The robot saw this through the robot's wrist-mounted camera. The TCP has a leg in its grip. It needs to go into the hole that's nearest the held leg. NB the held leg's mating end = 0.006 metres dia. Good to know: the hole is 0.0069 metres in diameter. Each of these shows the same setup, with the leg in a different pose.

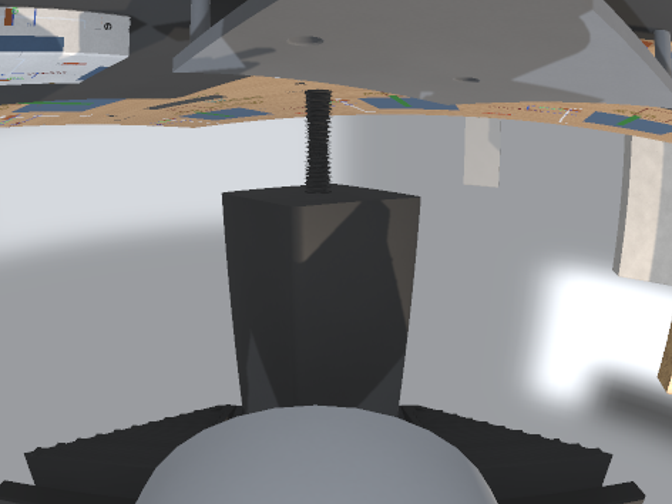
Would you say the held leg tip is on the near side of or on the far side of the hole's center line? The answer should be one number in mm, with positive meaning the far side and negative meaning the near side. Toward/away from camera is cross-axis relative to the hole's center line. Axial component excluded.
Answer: -1.0
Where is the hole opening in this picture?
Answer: [305, 41]
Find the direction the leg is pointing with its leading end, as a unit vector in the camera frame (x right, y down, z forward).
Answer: [0.00, -0.91, -0.42]

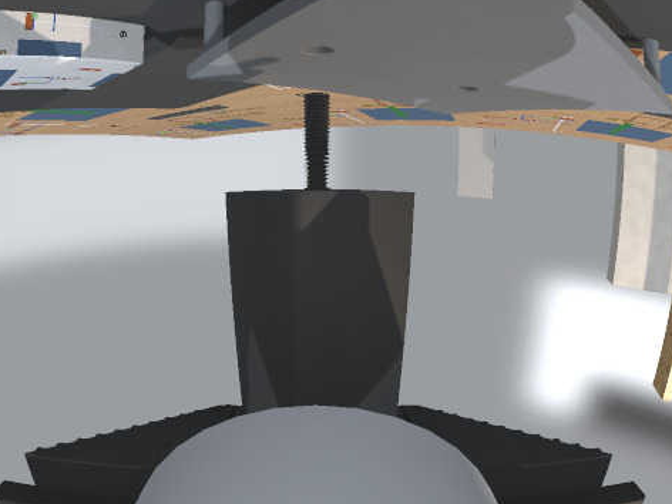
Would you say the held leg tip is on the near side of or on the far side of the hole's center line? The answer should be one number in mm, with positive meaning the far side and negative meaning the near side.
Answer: 0.0
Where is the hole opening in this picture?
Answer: [316, 50]
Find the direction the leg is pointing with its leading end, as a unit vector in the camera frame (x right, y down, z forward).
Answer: [0.00, -0.94, -0.33]

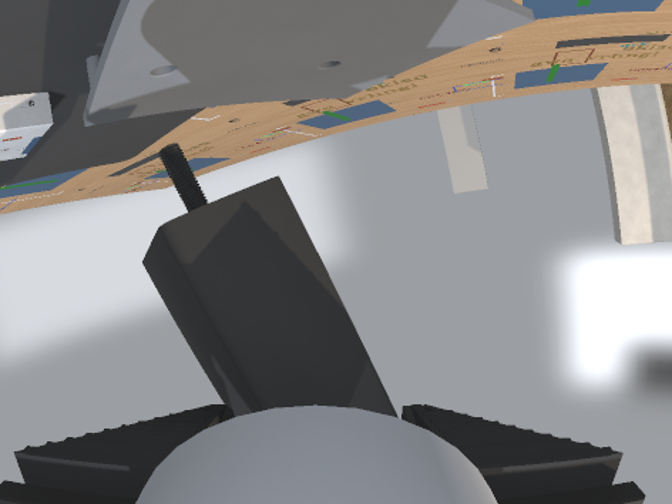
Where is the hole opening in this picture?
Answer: [163, 71]
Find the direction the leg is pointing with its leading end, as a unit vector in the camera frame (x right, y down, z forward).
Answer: [-0.47, -0.87, -0.16]

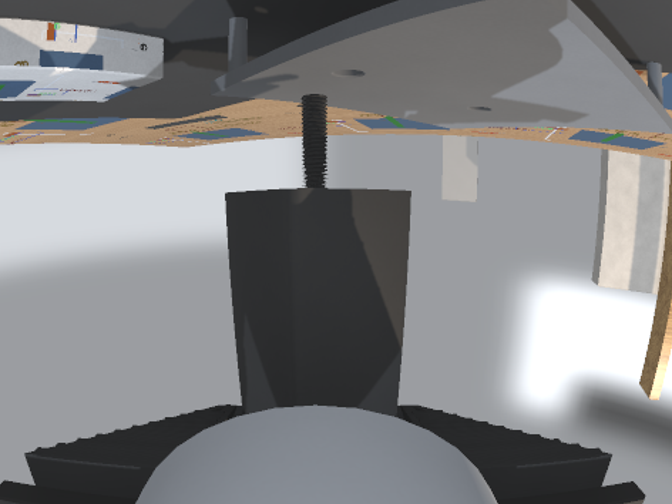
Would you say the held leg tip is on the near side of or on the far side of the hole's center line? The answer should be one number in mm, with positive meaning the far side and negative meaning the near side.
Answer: -0.6
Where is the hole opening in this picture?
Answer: [348, 73]
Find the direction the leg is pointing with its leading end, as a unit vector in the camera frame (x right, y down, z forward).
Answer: [-0.01, -0.95, -0.31]

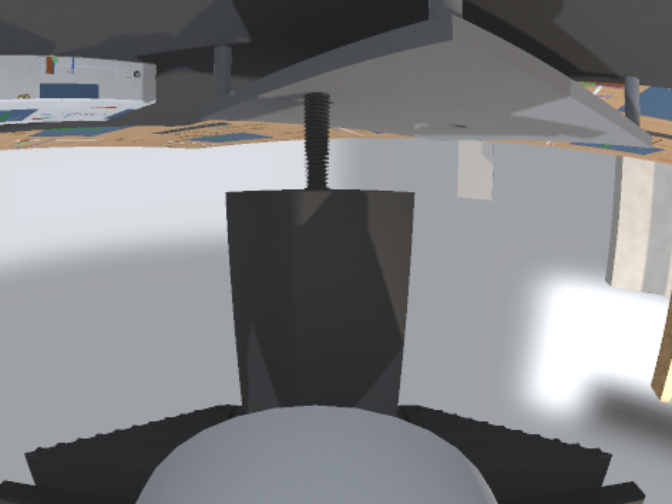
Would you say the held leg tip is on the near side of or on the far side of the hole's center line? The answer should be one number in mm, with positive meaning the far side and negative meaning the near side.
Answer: -11.1
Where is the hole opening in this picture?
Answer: [318, 102]
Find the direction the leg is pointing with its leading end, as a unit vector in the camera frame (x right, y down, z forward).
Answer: [0.00, -0.94, -0.33]

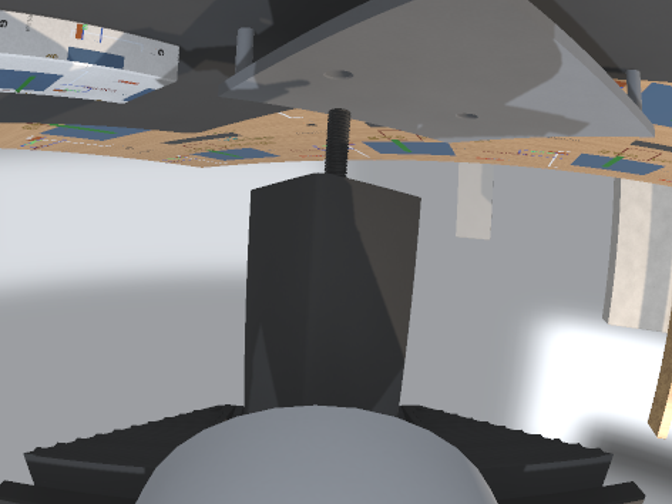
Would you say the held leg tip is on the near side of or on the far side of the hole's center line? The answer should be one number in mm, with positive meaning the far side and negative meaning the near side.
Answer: 1.7
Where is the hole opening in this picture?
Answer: [338, 75]
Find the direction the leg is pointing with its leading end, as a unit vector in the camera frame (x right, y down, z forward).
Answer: [0.07, -0.99, -0.13]
